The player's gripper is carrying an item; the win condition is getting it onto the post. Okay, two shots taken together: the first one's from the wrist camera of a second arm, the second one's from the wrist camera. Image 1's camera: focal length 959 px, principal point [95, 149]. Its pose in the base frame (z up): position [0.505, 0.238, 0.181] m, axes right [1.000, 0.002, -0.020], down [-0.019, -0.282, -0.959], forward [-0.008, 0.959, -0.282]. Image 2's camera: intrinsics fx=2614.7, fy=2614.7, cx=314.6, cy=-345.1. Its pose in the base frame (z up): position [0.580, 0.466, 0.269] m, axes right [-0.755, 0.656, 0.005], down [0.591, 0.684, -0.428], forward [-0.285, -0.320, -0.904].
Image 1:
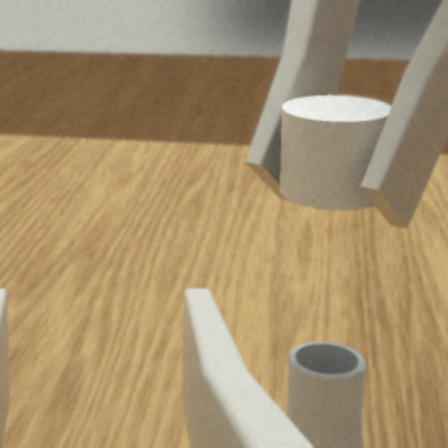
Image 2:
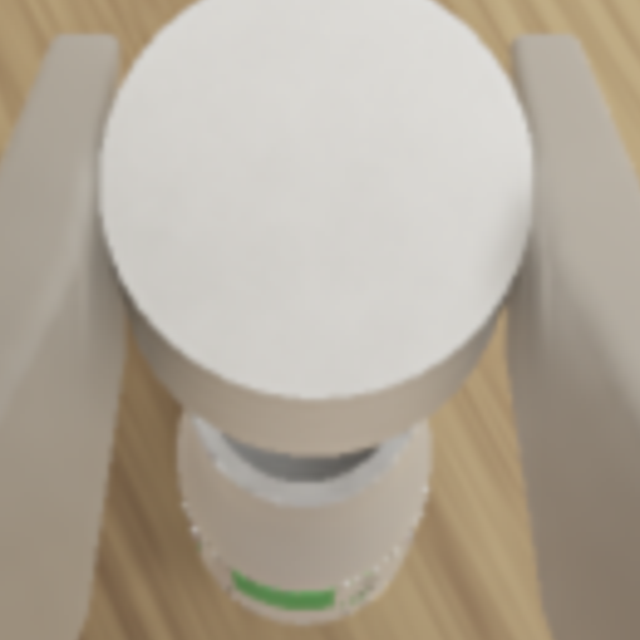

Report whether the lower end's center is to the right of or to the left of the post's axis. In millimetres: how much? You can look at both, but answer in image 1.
Left, 0.5 mm
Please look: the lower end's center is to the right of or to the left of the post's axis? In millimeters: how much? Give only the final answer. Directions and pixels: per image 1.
Left, 0.5 mm
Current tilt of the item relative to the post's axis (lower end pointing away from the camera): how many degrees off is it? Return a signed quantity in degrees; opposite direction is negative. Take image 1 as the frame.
0
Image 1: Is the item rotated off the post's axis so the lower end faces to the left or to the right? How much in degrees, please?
0°
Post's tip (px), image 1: [326, 358]
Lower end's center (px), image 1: [333, 192]
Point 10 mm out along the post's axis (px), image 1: [328, 319]
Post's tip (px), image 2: [305, 382]
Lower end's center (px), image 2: [313, 256]
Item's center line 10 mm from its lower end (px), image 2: [315, 217]
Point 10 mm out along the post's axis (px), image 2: [305, 357]
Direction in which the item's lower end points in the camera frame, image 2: [-0.01, 0.43, 0.90]
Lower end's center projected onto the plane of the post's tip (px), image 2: [310, 377]
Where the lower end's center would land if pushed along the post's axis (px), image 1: [324, 358]
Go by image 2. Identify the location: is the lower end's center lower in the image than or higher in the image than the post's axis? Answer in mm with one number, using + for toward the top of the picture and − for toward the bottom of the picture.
0.3
